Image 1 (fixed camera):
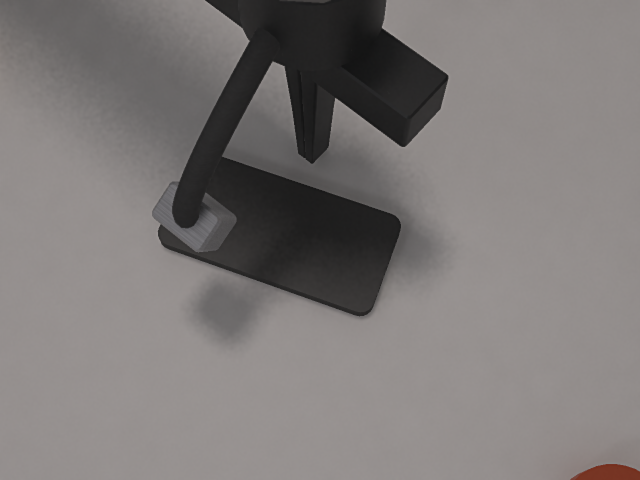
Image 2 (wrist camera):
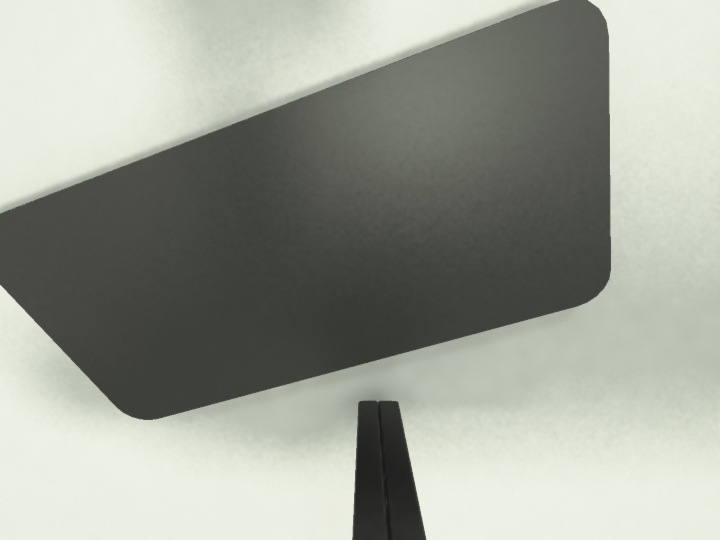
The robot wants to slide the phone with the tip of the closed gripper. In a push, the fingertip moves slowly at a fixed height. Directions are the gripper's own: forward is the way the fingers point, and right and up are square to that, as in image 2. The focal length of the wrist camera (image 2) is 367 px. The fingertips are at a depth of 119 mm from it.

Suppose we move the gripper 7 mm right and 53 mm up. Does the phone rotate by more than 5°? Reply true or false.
true

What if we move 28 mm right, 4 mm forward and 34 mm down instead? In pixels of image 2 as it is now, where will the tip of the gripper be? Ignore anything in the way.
[446, 469]
